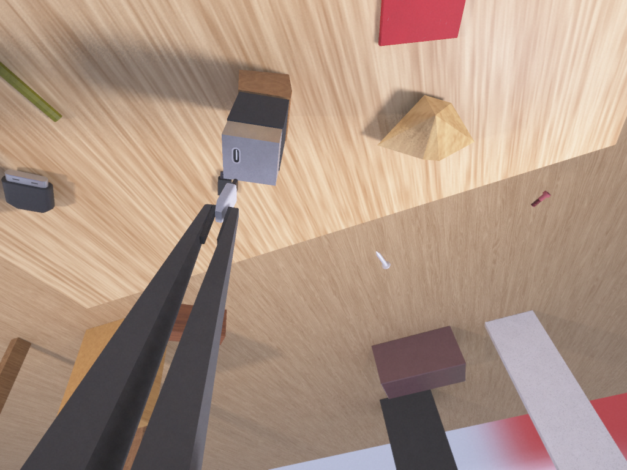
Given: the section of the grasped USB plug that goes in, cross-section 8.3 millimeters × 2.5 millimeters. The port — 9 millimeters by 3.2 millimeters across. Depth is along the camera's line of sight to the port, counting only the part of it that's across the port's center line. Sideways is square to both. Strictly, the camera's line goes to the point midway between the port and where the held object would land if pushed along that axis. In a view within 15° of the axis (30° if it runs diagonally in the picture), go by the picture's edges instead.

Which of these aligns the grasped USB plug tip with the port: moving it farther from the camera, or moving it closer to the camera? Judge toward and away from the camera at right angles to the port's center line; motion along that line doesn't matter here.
Closer

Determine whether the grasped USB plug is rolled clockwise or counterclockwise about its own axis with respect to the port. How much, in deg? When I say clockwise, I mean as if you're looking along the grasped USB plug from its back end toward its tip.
0°

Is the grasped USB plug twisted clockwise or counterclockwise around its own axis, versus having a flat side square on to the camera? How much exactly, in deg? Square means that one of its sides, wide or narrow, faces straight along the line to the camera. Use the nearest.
Counterclockwise, 22°

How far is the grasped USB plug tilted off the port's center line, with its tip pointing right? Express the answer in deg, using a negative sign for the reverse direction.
+7

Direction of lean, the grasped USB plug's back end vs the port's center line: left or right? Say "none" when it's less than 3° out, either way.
Left
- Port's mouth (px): [236, 155]
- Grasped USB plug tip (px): [235, 184]
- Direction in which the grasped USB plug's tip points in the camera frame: [0.16, -0.69, 0.70]
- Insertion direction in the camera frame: [0.05, -0.71, 0.70]
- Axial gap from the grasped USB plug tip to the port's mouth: 16 mm
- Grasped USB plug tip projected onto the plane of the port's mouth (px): [241, 167]
